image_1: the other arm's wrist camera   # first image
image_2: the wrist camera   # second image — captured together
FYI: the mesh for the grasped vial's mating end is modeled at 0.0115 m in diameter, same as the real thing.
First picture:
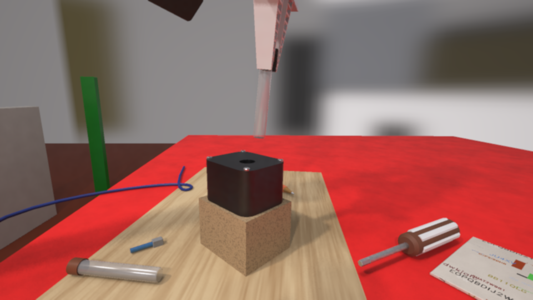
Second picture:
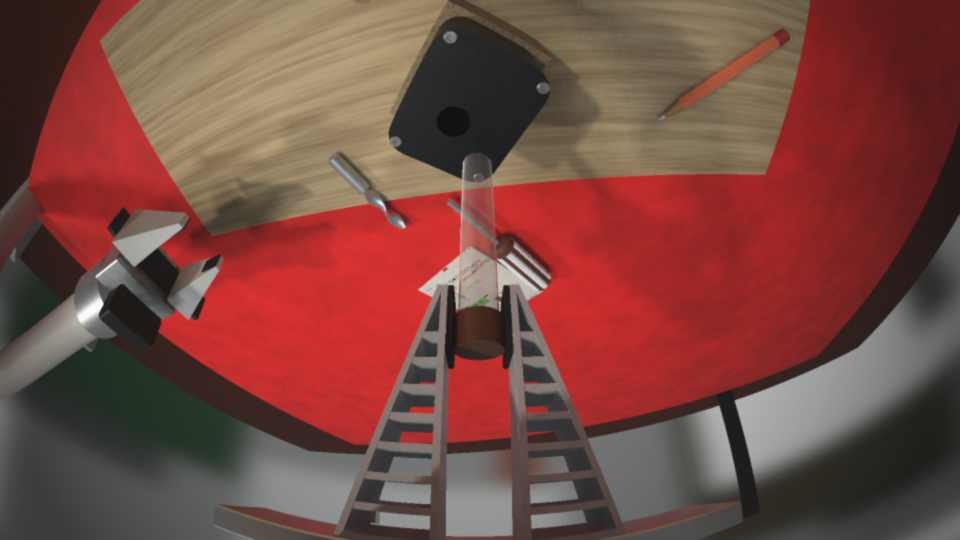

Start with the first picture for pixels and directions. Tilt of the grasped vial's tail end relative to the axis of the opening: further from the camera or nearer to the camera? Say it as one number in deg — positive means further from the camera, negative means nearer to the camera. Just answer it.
-2

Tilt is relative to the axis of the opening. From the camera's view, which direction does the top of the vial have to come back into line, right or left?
Left

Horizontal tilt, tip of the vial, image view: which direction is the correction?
Right

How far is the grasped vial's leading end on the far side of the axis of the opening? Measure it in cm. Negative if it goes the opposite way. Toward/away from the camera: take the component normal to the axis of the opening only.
0.73

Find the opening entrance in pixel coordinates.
[247, 161]

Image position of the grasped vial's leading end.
[259, 137]

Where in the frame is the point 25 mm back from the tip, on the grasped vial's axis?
[261, 111]

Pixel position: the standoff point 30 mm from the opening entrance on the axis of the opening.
[247, 130]

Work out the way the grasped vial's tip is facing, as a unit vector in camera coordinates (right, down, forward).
[-0.10, 0.97, 0.23]

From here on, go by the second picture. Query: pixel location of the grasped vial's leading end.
[477, 163]

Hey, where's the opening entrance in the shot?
[453, 122]

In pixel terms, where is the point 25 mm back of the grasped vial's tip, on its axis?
[477, 204]

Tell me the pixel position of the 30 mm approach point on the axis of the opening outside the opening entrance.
[450, 154]

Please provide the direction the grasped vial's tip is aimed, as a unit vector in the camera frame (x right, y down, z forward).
[0.00, -0.81, 0.58]

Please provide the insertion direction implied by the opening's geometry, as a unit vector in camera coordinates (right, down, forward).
[-0.01, -0.76, 0.65]

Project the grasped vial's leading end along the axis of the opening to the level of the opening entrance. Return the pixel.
[476, 138]

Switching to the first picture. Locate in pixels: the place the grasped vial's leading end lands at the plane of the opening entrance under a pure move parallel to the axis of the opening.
[258, 159]

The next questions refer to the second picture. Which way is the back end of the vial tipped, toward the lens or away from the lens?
Away from the lens

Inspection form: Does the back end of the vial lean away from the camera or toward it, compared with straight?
The back end leans 5° away from the camera.
